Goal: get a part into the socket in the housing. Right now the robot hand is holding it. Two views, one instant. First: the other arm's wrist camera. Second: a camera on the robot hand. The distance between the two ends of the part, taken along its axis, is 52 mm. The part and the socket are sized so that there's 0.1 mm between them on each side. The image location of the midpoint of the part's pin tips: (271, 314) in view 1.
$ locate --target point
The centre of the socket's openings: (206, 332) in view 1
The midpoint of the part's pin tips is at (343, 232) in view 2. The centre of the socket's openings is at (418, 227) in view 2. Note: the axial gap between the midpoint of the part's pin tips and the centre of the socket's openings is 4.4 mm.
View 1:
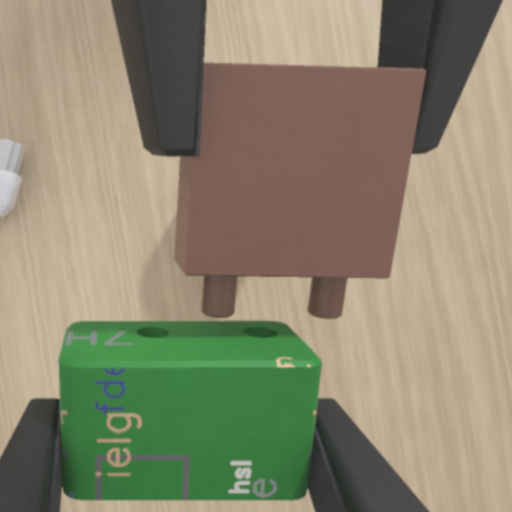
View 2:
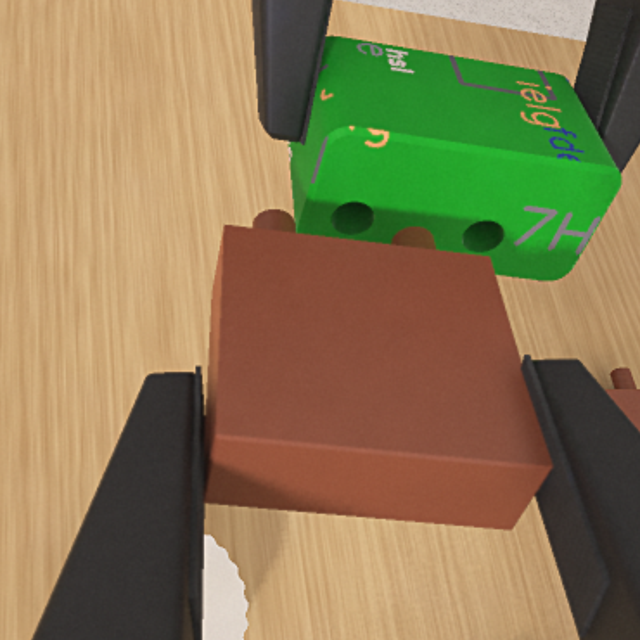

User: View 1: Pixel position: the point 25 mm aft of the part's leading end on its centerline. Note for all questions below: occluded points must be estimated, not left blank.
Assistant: (283, 205)

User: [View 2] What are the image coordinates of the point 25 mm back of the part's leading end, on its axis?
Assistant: (355, 336)

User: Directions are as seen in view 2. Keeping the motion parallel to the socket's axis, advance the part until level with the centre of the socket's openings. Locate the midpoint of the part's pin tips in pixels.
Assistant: (341, 216)

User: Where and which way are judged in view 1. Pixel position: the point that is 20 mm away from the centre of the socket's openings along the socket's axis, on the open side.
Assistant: (210, 247)

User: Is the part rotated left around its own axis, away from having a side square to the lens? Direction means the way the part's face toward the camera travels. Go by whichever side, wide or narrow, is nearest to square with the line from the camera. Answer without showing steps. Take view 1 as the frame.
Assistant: no

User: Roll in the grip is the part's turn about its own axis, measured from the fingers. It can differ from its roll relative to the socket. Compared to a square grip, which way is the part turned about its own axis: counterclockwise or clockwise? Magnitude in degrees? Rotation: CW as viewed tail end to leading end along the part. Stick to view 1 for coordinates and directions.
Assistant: 10 degrees clockwise

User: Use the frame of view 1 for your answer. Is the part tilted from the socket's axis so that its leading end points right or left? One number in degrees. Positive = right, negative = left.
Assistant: -1

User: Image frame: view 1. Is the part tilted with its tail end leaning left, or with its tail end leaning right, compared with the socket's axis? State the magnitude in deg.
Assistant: 1 degree right

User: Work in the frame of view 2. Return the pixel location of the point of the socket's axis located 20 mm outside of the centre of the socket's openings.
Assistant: (438, 305)

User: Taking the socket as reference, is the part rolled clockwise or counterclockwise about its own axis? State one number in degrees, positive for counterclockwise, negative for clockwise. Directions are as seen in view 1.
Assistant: 2

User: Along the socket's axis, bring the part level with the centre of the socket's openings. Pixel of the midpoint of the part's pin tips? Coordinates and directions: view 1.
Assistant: (269, 332)

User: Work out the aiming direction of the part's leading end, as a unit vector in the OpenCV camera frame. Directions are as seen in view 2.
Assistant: [0.00, -0.65, 0.76]

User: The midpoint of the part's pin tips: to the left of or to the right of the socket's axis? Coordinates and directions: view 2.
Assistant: left

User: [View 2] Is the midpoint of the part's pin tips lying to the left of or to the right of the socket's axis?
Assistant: left
